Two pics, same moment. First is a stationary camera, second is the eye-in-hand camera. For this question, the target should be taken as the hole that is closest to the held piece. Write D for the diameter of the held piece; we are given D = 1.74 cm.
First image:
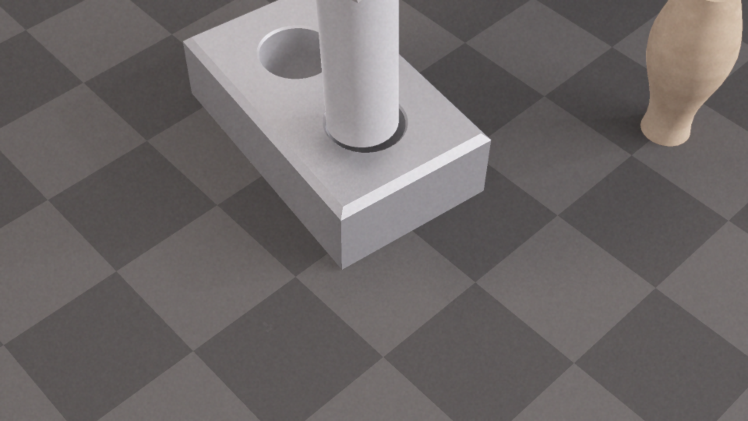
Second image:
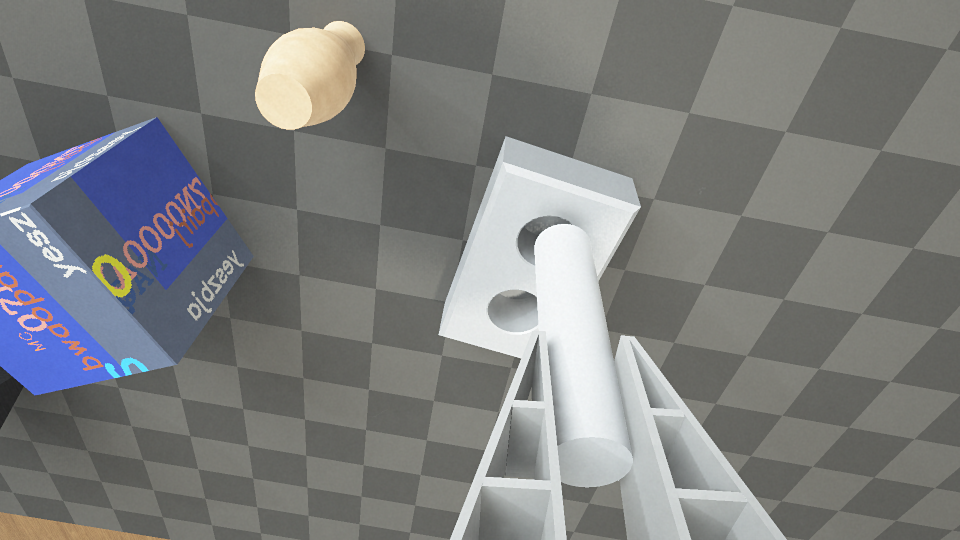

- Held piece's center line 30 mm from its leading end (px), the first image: [358, 23]
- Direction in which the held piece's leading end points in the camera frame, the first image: [0.02, 0.62, 0.78]
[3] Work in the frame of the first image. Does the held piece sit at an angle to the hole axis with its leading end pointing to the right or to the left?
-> Right
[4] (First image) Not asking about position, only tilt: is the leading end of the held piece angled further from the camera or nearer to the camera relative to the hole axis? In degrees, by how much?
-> Further, 1°
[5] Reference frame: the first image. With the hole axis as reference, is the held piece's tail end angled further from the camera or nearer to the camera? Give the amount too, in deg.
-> Nearer, 1°
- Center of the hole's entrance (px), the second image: [548, 243]
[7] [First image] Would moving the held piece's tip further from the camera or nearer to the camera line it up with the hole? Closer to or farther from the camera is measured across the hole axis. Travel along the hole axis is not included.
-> Further
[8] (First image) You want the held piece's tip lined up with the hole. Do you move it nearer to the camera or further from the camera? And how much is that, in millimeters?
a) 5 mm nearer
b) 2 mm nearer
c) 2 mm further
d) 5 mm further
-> d
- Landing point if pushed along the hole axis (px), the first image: [362, 135]
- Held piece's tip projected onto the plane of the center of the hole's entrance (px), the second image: [561, 238]
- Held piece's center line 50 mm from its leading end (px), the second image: [577, 368]
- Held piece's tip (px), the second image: [562, 247]
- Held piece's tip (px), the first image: [362, 120]
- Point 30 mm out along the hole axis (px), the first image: [366, 26]
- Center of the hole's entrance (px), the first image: [365, 121]
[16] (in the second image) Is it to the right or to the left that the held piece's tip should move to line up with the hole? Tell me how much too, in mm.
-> Left, 4 mm
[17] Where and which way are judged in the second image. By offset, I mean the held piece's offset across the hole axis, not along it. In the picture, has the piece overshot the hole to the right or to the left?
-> It has overshot to the right.
